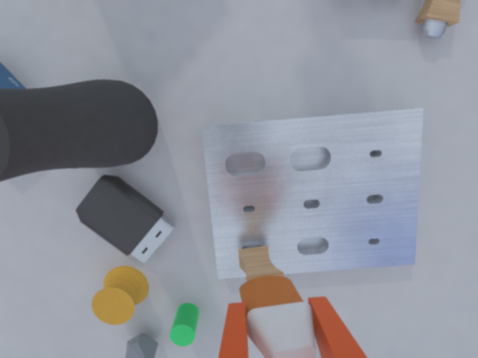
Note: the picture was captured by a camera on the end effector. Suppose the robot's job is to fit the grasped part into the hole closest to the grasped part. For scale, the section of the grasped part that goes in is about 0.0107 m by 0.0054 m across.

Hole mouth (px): (252,250)
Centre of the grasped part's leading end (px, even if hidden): (252,251)
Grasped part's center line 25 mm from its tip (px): (260,272)
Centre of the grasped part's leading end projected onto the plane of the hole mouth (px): (252,251)
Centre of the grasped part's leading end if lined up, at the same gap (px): (252,251)
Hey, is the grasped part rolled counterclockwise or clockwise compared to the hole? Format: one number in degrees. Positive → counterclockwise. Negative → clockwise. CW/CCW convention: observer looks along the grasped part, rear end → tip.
0
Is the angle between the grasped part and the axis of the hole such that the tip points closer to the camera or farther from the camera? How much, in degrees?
4 degrees farther
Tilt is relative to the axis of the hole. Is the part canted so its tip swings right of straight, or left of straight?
Left
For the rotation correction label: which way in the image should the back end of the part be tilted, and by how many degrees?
Left, 6°
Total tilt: 8 degrees
